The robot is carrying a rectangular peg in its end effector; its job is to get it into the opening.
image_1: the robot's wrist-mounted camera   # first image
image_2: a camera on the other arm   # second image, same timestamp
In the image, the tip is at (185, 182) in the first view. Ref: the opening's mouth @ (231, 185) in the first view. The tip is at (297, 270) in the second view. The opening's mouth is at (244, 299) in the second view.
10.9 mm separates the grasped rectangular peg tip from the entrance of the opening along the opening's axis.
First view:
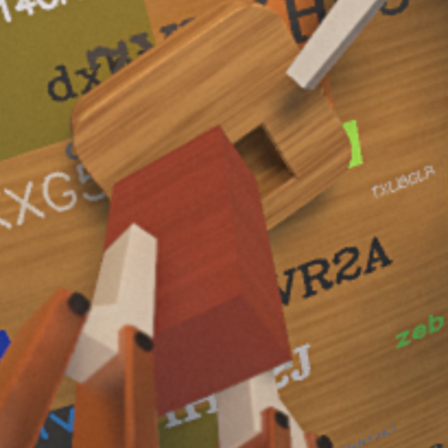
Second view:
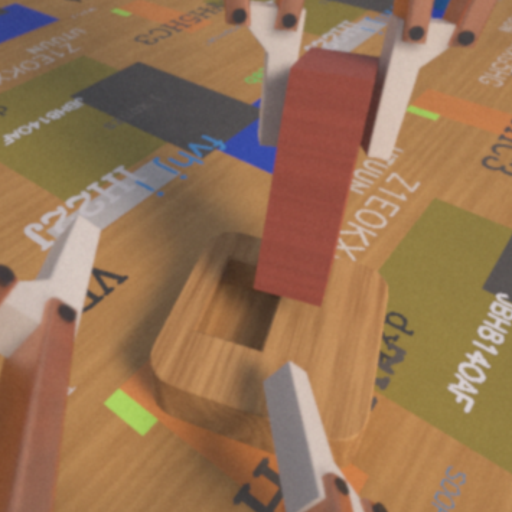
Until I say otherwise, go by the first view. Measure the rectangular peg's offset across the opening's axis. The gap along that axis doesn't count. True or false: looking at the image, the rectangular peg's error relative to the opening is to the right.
False
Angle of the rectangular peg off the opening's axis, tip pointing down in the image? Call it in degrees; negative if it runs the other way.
-8
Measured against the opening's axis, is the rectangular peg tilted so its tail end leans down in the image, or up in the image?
Down
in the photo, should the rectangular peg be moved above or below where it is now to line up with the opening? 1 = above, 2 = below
2
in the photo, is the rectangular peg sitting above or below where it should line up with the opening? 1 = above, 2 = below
1
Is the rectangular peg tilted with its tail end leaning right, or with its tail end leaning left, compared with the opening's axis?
Left
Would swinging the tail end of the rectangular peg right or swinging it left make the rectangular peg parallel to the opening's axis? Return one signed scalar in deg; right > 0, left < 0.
+12
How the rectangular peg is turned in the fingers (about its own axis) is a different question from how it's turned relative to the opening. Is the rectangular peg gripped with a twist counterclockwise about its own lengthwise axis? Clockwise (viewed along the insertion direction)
No
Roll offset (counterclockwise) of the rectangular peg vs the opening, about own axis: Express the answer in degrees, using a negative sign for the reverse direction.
0
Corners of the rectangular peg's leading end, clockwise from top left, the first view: (113, 183), (218, 124), (257, 180), (154, 235)
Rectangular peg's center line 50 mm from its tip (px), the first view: (187, 280)
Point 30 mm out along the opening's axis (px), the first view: (259, 223)
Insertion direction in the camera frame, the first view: [-0.21, -0.32, 0.92]
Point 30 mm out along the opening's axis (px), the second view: (249, 242)
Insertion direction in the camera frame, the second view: [0.01, 0.79, 0.61]
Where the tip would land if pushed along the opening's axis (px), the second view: (293, 289)
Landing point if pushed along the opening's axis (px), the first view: (178, 170)
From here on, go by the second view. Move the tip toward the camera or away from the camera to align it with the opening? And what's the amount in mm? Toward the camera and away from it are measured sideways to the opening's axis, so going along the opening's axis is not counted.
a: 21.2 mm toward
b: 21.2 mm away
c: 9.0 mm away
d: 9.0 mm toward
d
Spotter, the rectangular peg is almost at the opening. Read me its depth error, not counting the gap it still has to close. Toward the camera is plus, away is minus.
-9.0 mm
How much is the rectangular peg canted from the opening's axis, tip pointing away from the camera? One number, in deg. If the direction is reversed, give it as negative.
-14
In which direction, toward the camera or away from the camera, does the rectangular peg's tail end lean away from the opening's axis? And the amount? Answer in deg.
Away, 14°
